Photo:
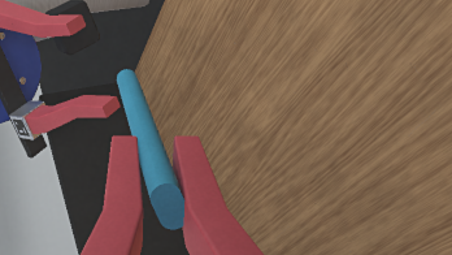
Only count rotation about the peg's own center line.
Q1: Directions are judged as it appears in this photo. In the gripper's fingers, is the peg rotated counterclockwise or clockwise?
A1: counterclockwise
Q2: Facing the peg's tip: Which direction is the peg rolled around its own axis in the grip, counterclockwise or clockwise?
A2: clockwise
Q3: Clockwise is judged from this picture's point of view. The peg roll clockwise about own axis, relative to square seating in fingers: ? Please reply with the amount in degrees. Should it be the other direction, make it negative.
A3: -23.0
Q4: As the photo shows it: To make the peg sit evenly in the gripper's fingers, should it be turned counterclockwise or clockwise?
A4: clockwise
